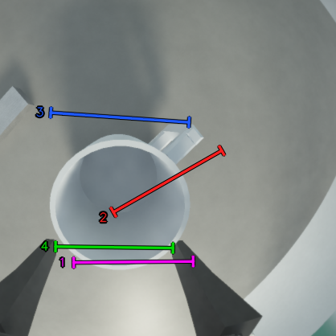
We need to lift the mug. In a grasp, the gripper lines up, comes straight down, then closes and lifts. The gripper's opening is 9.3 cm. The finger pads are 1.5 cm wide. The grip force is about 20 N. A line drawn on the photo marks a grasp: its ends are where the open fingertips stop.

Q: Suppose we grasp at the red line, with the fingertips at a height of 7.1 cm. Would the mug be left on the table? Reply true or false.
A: false
